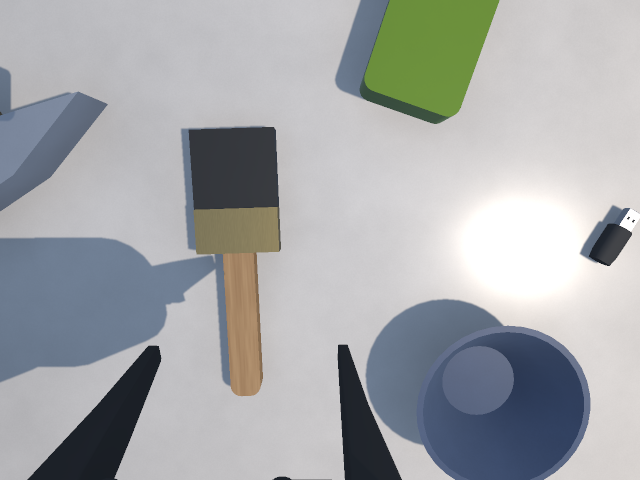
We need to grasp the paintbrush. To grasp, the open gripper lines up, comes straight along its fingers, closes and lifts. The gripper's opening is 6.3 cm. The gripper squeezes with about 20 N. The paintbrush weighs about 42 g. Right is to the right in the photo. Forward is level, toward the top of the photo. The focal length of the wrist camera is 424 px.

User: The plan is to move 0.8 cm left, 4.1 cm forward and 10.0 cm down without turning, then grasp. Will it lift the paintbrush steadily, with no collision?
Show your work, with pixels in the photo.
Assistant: Open fingertips: [205, 218] and [314, 218]
Their height above the table: 1.1 cm
Way in: a finger hits the paintbrush at [201, 225].
Answer: No

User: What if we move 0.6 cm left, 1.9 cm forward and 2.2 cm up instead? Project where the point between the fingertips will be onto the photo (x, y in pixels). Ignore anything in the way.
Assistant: [216, 319]

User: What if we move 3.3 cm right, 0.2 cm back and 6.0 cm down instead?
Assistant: [334, 310]

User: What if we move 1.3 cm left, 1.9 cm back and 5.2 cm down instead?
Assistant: [240, 349]

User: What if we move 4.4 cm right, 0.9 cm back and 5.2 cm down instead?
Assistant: [358, 329]

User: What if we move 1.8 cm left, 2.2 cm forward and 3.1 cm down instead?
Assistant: [217, 272]

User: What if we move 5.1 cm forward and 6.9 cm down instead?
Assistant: [268, 202]

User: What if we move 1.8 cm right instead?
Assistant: [300, 351]

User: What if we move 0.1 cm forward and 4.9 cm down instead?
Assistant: [265, 310]
